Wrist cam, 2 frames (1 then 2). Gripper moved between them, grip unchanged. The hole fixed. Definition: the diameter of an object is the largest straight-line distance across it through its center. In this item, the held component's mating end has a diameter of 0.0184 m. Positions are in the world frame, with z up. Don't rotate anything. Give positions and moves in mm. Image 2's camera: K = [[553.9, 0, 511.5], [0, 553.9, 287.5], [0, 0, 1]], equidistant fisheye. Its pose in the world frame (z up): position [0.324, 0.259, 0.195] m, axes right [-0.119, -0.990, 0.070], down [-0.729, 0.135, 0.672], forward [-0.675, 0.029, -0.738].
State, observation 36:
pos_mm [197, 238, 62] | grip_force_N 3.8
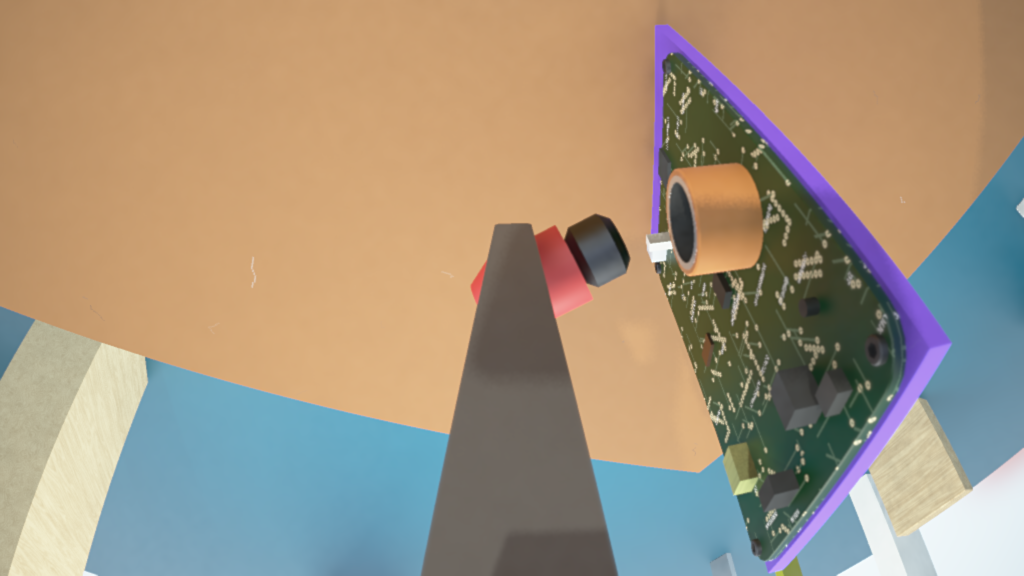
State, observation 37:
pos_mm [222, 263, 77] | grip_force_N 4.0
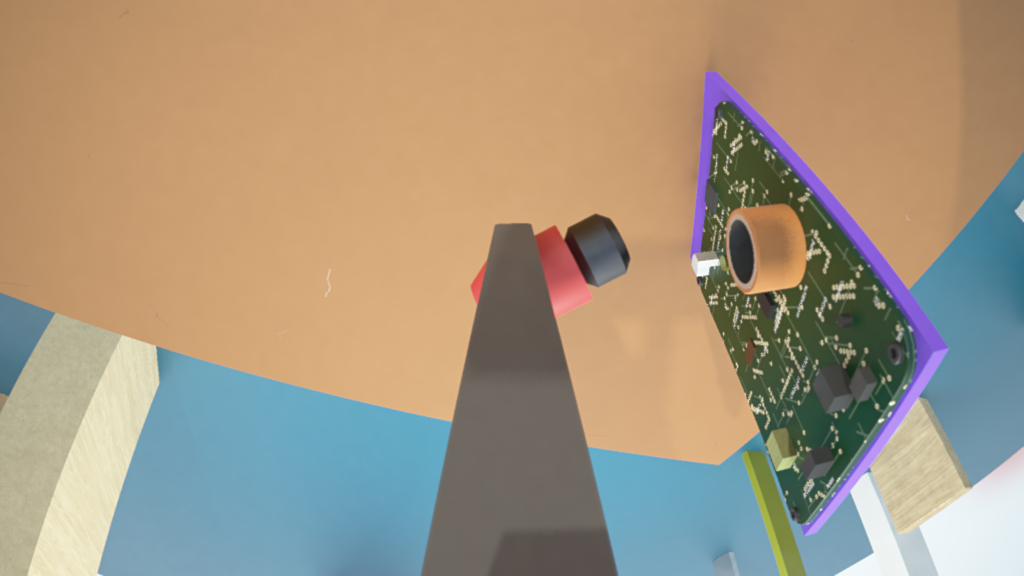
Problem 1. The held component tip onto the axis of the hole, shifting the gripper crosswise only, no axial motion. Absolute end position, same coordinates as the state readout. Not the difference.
[216, 263, 82]

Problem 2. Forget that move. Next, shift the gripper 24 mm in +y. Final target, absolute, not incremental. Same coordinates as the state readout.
[222, 287, 77]

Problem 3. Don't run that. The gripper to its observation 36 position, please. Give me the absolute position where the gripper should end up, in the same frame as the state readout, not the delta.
[197, 238, 62]
